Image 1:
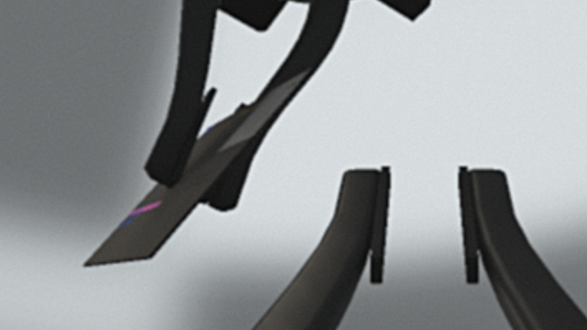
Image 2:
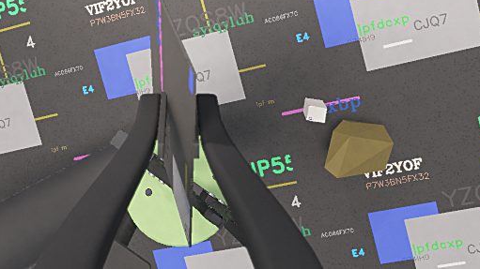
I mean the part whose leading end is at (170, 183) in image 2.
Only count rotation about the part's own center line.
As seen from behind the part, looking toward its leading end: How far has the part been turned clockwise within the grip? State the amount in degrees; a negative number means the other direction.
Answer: -16

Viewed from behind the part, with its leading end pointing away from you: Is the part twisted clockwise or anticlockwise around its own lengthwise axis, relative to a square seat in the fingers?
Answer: Anticlockwise

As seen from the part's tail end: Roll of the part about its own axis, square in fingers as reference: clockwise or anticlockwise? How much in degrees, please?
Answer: Anticlockwise, 16 deg

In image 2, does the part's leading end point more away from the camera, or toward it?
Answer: Away
